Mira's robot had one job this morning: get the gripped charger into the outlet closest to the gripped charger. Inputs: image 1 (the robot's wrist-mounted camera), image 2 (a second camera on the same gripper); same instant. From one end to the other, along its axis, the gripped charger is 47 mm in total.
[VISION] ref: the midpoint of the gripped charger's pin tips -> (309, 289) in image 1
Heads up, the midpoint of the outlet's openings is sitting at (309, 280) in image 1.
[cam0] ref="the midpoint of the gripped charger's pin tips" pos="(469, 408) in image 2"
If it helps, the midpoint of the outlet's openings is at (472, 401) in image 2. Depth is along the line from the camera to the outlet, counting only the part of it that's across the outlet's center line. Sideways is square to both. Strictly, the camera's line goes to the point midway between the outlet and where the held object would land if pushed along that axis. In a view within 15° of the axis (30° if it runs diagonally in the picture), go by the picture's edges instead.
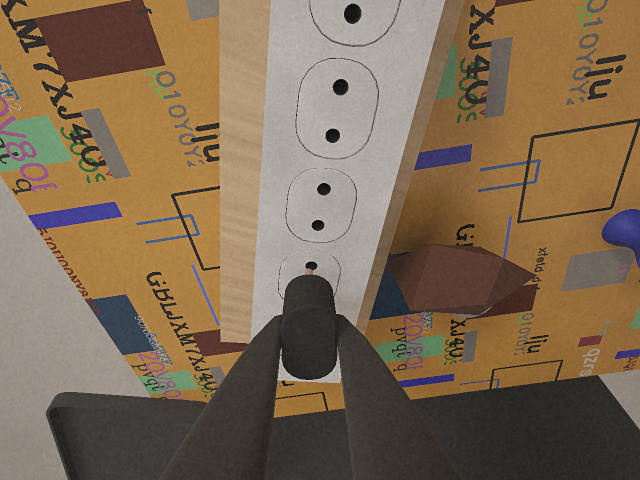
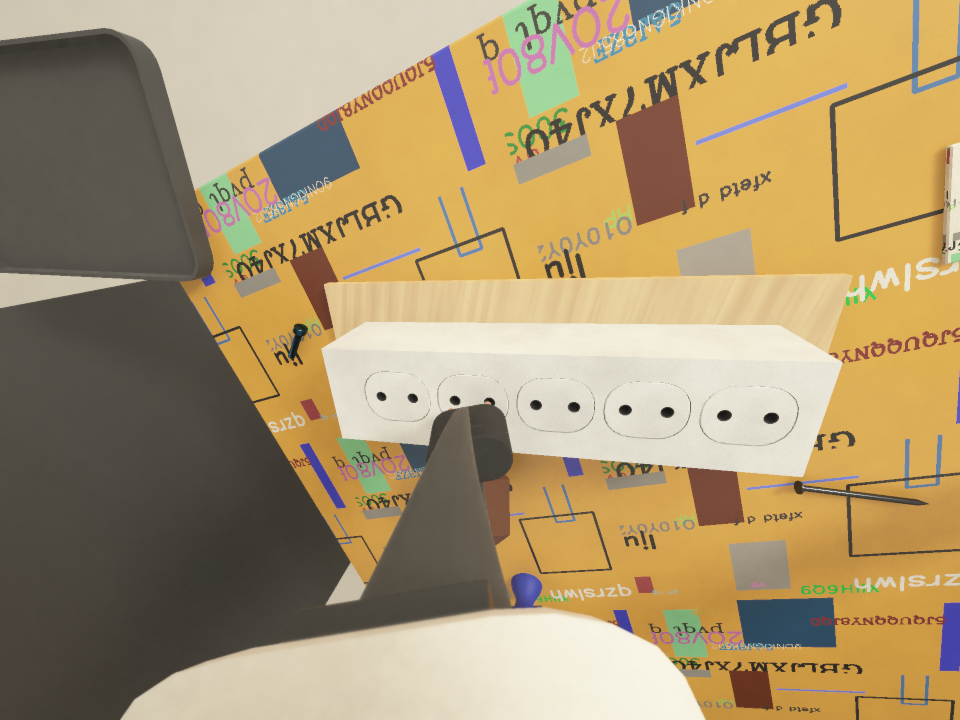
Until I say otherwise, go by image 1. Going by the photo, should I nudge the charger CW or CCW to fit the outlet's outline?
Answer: Nudge it 7° CW.

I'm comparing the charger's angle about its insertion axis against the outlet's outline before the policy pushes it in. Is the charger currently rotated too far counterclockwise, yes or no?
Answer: Yes.

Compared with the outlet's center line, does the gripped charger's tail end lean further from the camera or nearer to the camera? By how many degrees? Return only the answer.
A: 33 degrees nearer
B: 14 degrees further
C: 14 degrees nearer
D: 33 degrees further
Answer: C

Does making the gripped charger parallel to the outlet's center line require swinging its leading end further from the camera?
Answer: no
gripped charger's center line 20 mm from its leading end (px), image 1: (309, 309)
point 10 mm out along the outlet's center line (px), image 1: (309, 293)
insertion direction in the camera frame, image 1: [-0.05, -0.56, 0.83]
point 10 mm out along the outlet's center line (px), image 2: (467, 411)
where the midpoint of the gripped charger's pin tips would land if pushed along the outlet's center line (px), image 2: (472, 401)
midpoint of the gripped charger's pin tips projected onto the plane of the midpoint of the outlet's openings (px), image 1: (308, 280)
